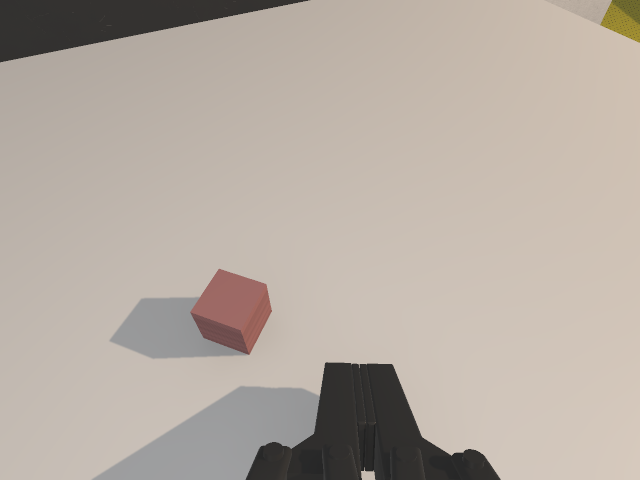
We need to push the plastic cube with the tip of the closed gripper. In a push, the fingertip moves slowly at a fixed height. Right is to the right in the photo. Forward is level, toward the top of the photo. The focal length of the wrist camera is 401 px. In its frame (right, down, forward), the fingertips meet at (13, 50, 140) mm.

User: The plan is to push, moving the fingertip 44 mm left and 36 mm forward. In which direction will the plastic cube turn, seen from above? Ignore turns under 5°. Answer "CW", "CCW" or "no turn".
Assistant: CCW
